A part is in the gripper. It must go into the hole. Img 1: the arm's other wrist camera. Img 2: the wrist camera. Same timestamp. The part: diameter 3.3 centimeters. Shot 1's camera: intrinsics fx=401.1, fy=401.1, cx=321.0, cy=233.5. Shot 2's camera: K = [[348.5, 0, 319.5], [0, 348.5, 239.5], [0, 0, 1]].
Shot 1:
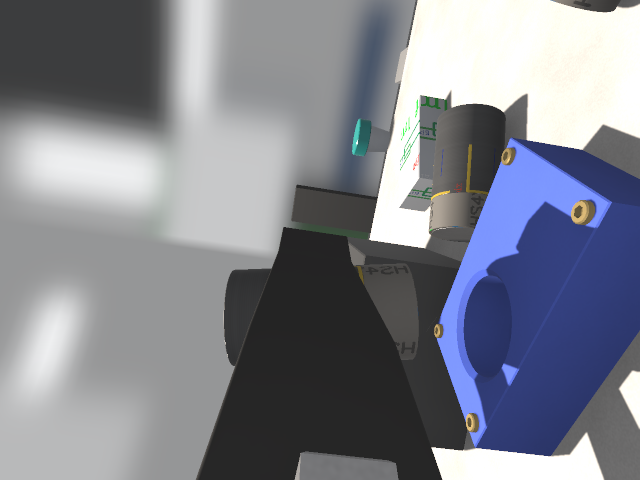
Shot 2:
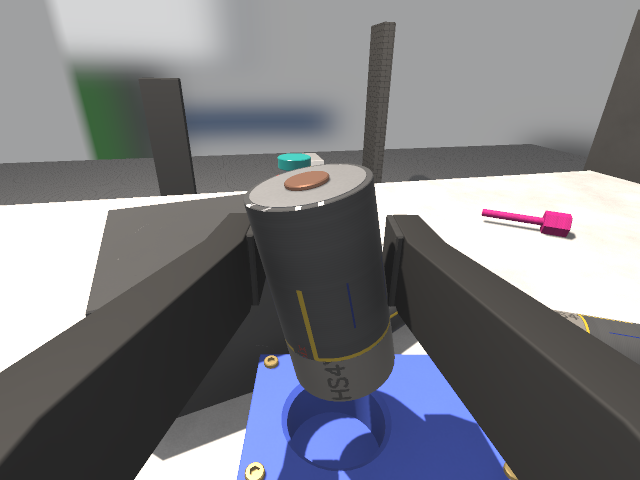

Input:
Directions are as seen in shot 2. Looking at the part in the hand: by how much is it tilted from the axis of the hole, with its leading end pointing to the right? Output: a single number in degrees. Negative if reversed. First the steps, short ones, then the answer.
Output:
Leading end at [344, 358]
50 mm back along its center line: [315, 222]
If it were straight, that would be at [352, 217]
The difference has a component of 36.0 px to the left
At about 3.75 px/mm, that's 36.0 / 3.75 = 9.6 mm
Its back end leans asin(9.6 / 50) = 11° that way, so its leading end points to the right
So: 11
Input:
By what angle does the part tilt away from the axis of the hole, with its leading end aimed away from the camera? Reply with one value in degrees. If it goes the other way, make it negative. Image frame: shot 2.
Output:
3
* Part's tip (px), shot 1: [408, 310]
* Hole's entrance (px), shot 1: [480, 324]
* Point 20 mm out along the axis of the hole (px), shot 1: [426, 316]
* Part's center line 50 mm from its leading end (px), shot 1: [265, 315]
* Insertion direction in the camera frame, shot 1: [0.99, 0.15, 0.07]
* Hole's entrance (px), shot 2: [336, 415]
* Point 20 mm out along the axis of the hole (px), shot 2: [338, 374]
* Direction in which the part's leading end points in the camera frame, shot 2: [0.18, 0.88, 0.45]
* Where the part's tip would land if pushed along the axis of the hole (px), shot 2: [340, 415]
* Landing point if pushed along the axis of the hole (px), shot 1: [482, 320]
